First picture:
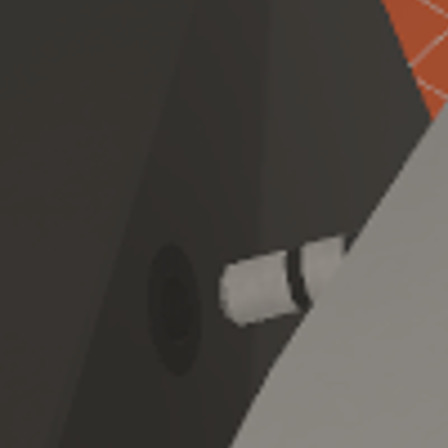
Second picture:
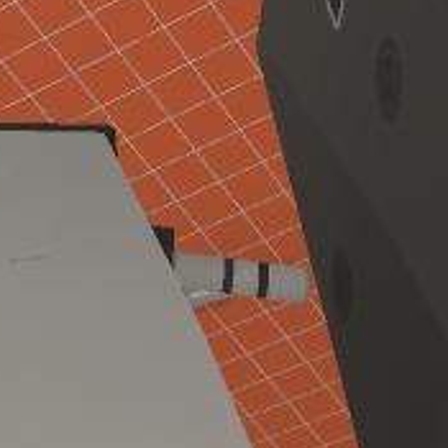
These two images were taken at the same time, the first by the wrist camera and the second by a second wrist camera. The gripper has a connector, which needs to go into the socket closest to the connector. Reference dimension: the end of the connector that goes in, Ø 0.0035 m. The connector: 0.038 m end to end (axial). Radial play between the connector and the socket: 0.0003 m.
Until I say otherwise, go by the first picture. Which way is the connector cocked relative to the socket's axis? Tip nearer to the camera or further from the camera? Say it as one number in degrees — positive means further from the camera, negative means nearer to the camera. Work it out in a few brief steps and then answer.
Tip at (226, 297)
10 mm back along its center line: (389, 254)
If it were straight, that would be at (387, 268)
The difference has a component of 5.1 px further from the camera
At about 5.33 px/mm, that's 5.1 / 5.33 = 1.0 mm
Its back end leans asin(1.0 / 10) = 6° that way, so its tip points nearer to the camera
=> -6
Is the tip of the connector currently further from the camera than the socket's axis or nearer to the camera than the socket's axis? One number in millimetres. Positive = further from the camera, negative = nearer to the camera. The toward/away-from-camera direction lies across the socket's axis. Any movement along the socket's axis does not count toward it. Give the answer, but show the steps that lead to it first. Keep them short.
The first picture: tip at (226, 297), socket at (174, 308)
The second picture: tip at (308, 285), socket at (341, 285)
Let g be the gap along the axis, d the offset away from the first picture's camera, and s the offset downward in the first picture
s ≈ -0.1 mm
In the first picture it looks 3.0 mm out along the axis: 0.92 g + 0.4 d = 3.0
In the second picture it looks 0.1 mm across the axis (down is positive): -1.0 d + 0.07 s = 0.1
Solving: g = 3.3 mm, d = -0.1 mm
=> -0.1
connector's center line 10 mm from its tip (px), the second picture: (209, 273)
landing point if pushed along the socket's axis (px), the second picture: (340, 286)
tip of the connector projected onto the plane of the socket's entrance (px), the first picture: (173, 306)
